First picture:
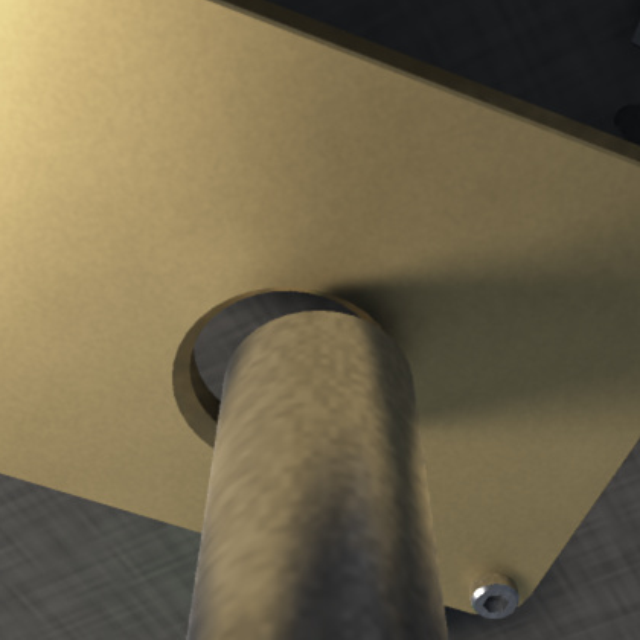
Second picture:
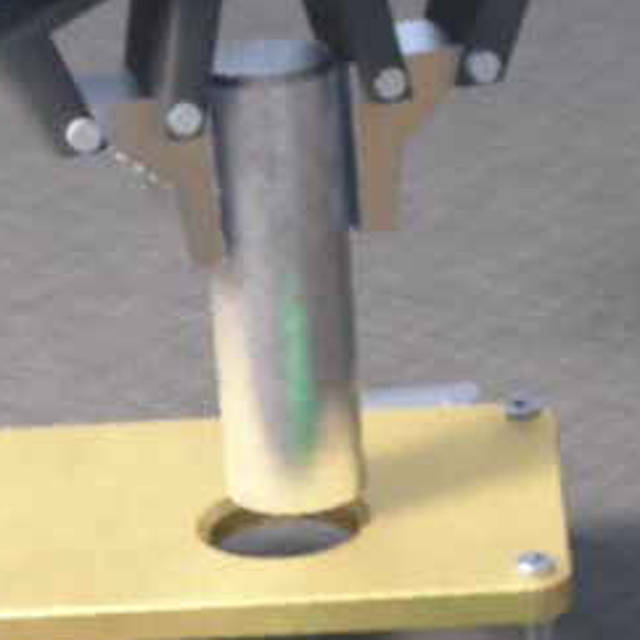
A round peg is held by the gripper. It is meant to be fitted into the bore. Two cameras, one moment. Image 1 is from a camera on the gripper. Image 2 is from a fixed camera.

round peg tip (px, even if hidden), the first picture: x=318, y=380
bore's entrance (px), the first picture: x=287, y=383
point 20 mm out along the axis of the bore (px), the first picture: x=279, y=523
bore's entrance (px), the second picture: x=283, y=520
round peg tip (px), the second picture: x=298, y=492
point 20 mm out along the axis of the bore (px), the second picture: x=273, y=403
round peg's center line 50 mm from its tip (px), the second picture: x=274, y=192
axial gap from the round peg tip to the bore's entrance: 3 mm
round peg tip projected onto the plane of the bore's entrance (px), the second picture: x=300, y=508
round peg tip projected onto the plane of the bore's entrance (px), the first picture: x=318, y=364

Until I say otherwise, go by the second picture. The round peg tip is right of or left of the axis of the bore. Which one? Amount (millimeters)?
right, 3 mm

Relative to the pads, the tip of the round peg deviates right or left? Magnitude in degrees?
0°

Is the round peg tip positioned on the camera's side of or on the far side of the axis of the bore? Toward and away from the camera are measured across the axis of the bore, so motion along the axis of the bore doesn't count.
far side

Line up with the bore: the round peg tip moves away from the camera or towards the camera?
towards

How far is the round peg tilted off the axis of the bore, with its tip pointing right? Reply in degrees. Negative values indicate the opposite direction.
0

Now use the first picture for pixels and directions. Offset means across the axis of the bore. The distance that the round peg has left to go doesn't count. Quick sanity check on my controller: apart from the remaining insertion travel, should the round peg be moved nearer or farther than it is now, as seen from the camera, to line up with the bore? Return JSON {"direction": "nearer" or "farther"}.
{"direction": "farther"}
